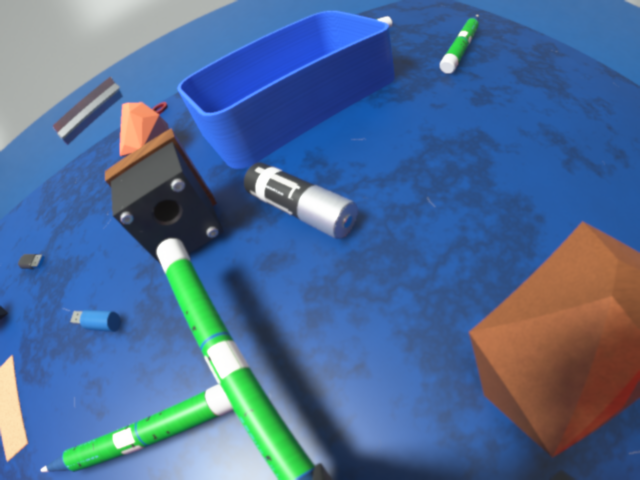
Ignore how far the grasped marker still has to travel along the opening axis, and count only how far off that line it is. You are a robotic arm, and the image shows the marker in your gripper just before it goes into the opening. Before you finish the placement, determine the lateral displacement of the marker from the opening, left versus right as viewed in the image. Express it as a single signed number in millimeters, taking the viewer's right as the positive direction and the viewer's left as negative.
-3 mm
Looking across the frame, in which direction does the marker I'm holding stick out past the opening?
To the left.
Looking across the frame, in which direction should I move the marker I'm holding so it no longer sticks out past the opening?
To the right.
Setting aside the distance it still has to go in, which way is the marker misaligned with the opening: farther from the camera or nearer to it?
Farther
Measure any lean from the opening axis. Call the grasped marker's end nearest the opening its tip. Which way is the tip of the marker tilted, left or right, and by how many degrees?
Left, 7 degrees
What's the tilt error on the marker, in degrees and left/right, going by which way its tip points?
7° left
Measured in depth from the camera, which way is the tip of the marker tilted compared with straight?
Toward the camera
